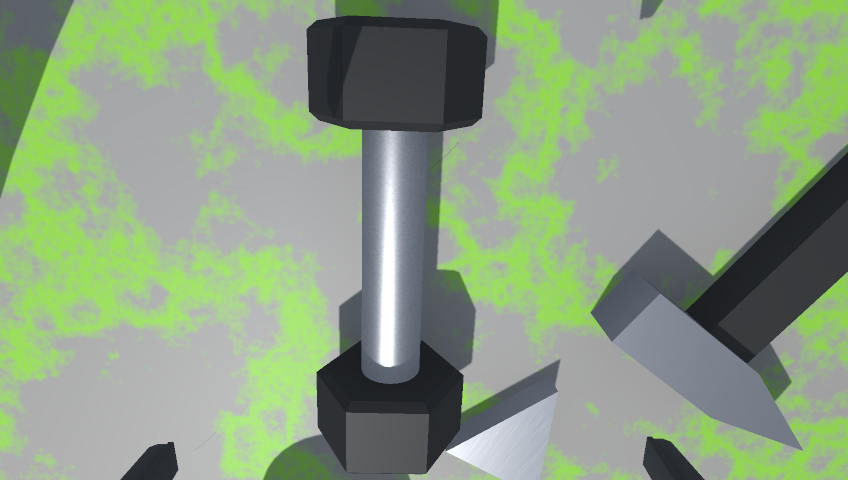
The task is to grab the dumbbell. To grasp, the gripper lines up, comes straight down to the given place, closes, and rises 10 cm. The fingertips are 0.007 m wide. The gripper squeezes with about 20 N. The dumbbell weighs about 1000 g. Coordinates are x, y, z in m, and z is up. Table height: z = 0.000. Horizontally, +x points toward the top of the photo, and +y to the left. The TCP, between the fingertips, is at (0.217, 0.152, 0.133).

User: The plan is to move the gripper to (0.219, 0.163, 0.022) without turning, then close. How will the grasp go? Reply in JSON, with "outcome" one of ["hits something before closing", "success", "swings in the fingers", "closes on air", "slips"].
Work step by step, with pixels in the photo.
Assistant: Open fingertips: (266, 256) and (503, 256)
Their height above the table: 0.022 m
Way in: clear.
The fingers overlap it by 0.016 m from their tips.
Width at the pads: 0.023 m
Once gripped, the pads press on it head-on.
Weight: about 1000 g
Center of mass: (392, 254), 0.003 m horizontally from the middle of where it's gripped
The pads can hold that.
Answer: {"outcome": "success"}

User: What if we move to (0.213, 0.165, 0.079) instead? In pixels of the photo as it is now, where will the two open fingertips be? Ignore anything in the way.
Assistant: (210, 341) and (525, 339)

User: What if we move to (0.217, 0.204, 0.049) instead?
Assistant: (126, 290) and (398, 288)

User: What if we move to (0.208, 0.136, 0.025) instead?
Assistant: (334, 285) and (569, 284)

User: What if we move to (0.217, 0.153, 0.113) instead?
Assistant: (210, 397) and (609, 394)

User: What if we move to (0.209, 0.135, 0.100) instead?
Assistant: (298, 394) and (652, 390)
